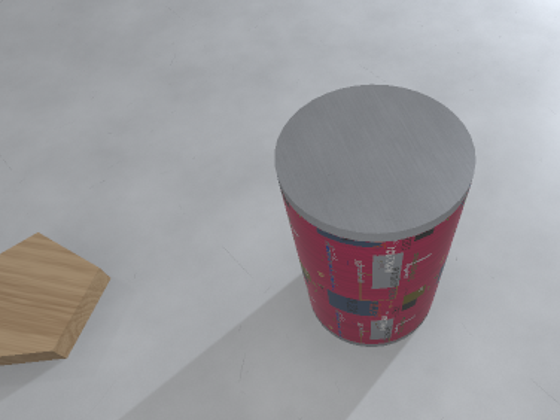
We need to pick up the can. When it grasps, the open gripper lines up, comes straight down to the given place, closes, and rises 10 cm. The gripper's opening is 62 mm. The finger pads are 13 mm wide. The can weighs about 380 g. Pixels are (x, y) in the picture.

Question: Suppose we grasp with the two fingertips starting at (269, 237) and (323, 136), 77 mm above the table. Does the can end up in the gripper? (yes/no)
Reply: no
